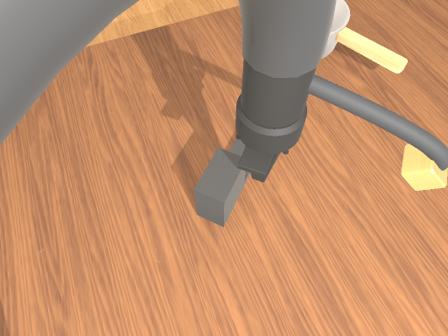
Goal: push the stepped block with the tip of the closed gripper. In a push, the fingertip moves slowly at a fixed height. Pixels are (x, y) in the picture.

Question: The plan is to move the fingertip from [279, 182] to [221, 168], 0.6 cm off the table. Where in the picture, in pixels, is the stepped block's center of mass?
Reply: [225, 180]

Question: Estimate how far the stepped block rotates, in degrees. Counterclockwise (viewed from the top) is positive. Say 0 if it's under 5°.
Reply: 37
